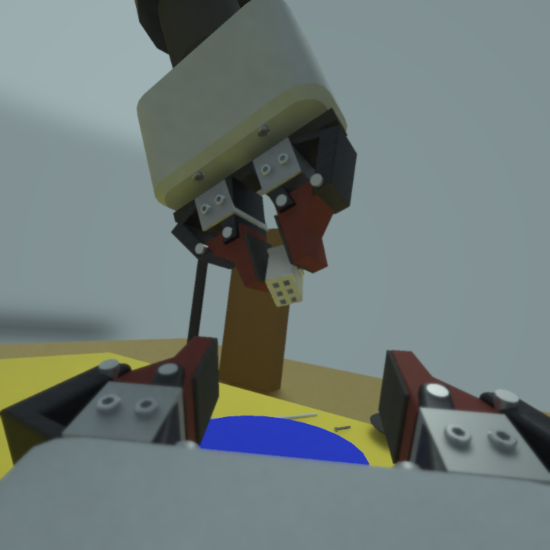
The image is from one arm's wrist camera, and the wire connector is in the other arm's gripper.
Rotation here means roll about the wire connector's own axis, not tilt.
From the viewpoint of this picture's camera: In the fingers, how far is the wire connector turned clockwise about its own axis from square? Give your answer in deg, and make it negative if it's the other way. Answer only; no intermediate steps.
+15

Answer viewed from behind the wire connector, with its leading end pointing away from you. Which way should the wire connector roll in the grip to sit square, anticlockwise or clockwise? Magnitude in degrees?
Clockwise, 15 degrees

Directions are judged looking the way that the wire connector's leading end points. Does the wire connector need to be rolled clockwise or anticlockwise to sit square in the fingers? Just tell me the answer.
Clockwise
